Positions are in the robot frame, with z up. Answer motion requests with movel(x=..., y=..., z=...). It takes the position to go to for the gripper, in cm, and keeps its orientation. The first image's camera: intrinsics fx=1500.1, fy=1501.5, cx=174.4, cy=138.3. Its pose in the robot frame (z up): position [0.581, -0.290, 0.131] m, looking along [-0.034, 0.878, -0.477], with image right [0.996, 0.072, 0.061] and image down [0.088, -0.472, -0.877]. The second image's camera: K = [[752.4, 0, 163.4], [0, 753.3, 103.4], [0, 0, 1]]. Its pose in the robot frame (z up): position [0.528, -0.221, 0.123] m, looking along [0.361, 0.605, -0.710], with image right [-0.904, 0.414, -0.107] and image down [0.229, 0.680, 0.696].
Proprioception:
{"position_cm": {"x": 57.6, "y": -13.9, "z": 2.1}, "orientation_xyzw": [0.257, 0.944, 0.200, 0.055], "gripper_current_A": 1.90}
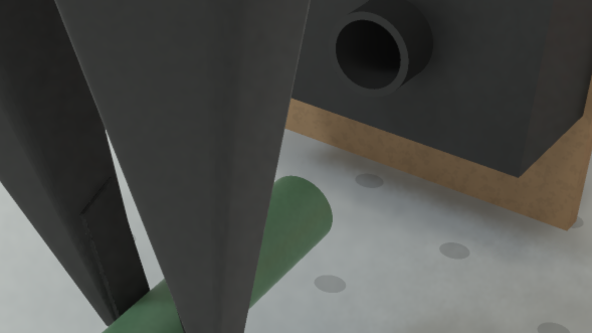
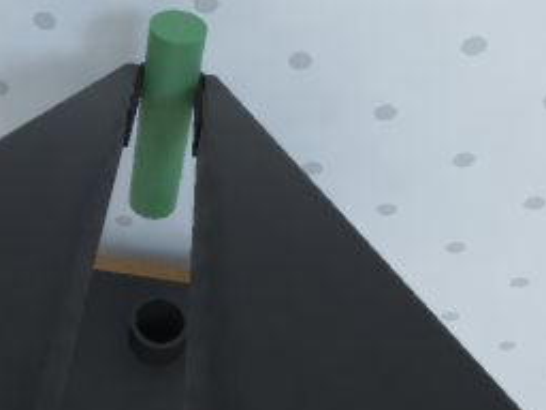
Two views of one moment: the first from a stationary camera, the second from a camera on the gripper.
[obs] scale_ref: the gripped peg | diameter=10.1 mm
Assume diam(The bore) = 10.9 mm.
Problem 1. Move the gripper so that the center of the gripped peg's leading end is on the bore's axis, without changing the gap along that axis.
movel(x=57.1, y=-13.6, z=3.3)
